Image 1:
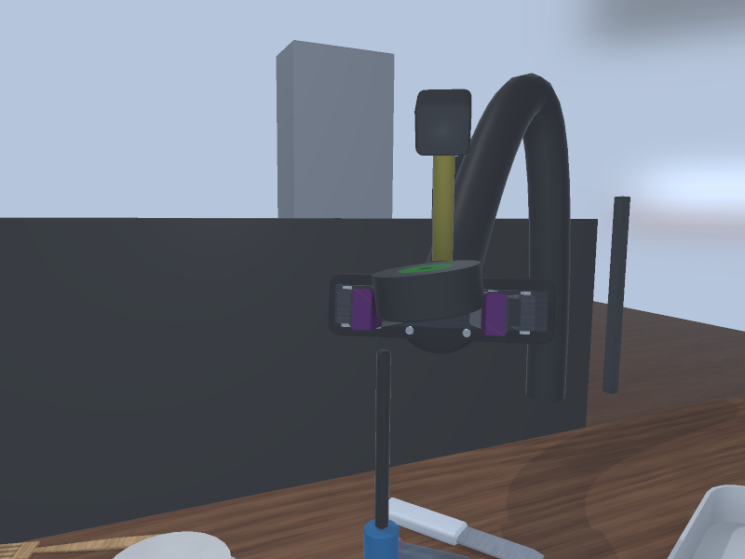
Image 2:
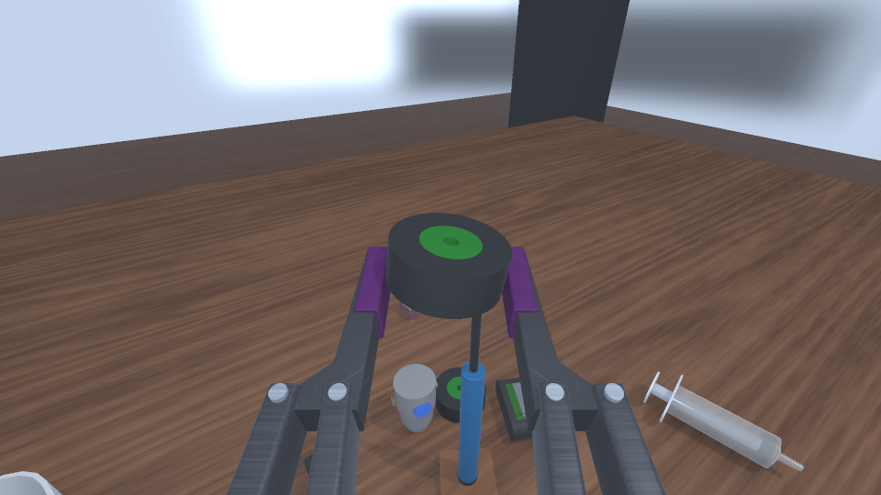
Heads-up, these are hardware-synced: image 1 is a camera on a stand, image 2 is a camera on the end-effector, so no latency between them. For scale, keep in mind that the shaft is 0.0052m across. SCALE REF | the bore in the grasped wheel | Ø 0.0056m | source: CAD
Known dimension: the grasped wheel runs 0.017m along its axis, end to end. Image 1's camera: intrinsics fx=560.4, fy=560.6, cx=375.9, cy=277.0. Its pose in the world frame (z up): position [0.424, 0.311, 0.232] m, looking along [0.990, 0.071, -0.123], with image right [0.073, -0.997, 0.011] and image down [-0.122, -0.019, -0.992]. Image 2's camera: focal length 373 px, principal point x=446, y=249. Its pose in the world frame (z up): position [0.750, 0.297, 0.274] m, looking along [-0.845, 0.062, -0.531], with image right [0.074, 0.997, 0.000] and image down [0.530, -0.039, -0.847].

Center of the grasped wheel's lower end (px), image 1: x=430, y=310
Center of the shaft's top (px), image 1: x=383, y=350
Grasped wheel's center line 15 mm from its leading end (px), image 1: x=426, y=272
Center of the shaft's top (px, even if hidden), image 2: x=479, y=265
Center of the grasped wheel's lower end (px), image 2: x=444, y=280
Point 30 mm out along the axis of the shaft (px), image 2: x=483, y=202
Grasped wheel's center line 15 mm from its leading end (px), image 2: x=450, y=245
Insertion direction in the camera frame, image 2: [0.00, 0.85, 0.53]
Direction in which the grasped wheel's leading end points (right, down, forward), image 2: [-0.14, 0.84, 0.52]
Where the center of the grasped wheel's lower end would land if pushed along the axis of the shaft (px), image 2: x=444, y=302
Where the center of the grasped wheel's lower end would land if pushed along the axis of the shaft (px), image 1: x=430, y=336
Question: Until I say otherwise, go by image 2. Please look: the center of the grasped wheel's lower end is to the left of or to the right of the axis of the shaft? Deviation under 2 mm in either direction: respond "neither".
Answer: Left
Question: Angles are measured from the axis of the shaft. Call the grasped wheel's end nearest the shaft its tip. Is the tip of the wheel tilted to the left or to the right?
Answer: The tip is tilted to the left.
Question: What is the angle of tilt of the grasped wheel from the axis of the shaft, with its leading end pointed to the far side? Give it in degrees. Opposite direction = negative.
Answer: -1
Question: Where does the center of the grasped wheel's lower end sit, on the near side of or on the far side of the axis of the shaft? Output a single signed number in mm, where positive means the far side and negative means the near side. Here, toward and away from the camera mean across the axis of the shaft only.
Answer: -25.2
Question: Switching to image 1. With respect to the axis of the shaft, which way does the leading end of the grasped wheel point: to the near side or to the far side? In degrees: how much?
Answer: 0 degrees
